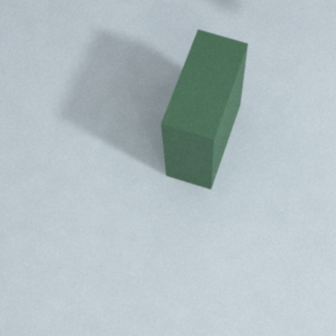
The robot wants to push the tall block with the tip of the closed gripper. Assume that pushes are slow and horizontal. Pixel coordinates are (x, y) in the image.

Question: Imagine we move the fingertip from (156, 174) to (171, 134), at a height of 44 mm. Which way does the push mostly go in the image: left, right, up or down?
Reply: up

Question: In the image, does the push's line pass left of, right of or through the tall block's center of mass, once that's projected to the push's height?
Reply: Left of it

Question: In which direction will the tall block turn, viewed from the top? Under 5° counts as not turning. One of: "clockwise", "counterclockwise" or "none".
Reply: clockwise
